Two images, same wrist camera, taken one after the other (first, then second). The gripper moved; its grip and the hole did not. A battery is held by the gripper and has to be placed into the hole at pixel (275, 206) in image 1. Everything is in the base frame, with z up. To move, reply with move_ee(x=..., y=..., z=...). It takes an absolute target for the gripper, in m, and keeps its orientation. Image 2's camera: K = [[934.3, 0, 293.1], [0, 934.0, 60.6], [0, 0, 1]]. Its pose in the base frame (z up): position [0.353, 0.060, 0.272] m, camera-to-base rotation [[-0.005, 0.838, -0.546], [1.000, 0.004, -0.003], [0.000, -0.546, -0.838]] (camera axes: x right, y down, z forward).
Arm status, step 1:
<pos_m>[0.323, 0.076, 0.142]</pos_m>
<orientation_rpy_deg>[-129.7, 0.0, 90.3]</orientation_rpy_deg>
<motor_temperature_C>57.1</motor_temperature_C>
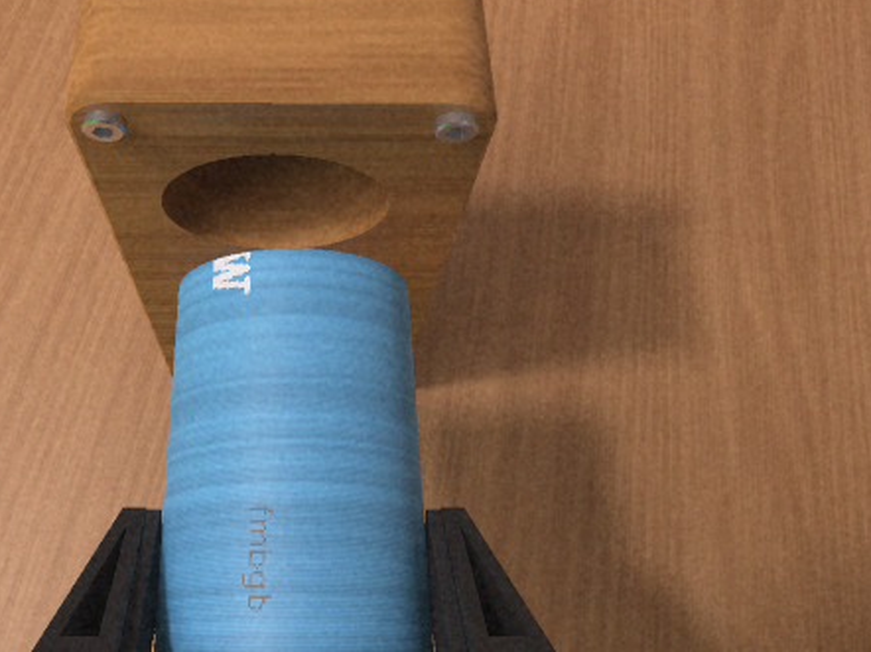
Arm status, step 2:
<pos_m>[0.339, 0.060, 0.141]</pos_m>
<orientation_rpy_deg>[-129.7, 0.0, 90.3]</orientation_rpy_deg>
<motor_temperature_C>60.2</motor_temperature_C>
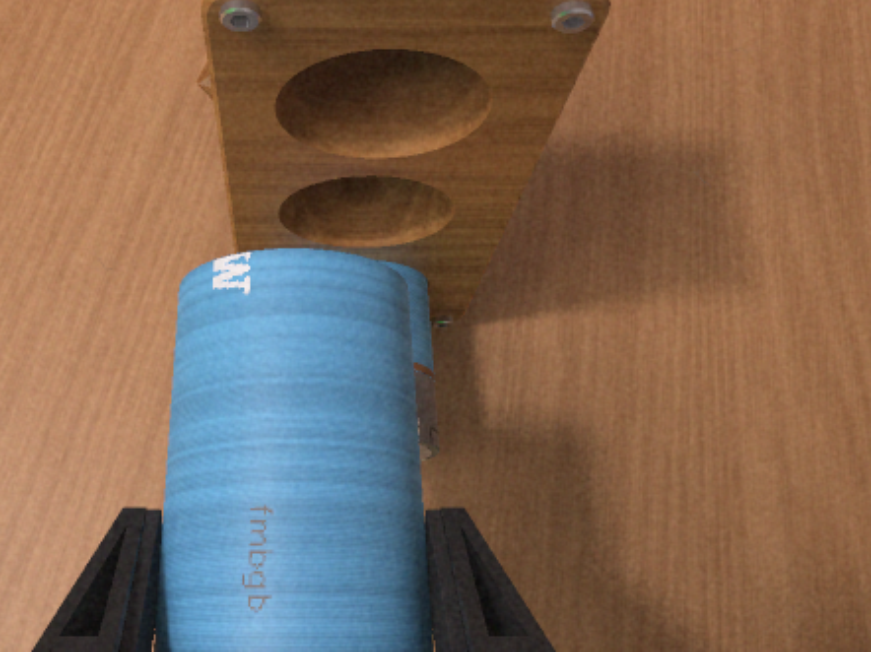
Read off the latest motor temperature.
60.2 C
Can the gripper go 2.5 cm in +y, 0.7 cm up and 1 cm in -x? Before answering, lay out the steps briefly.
Now at [0.339, 0.060, 0.141]
Move by [-0.010, 0.025, 0.007]
x: 0.339 - 0.010 = 0.329
y: 0.060 + 0.025 = 0.085
z: 0.141 + 0.007 = 0.148
Answer: move_ee(x=0.329, y=0.085, z=0.148)
